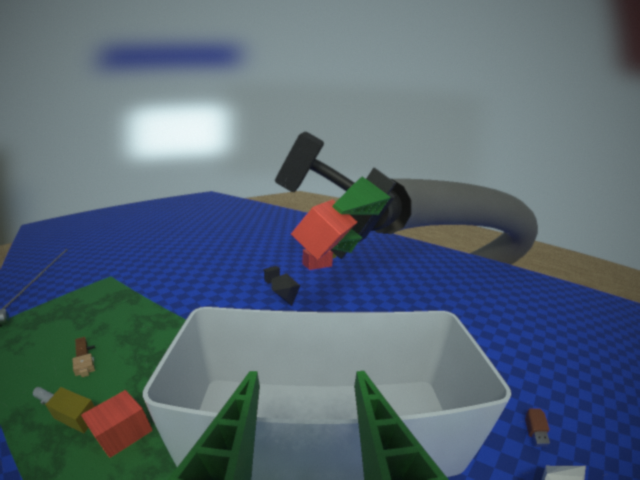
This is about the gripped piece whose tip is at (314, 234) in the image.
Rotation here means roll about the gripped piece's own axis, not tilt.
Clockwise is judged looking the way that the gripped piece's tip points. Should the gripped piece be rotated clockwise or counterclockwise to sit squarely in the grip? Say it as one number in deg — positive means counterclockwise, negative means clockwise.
-7
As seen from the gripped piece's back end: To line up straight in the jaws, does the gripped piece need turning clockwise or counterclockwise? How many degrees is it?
7° clockwise
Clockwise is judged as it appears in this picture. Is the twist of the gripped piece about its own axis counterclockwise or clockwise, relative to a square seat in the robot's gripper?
clockwise
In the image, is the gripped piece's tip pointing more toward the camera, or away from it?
toward
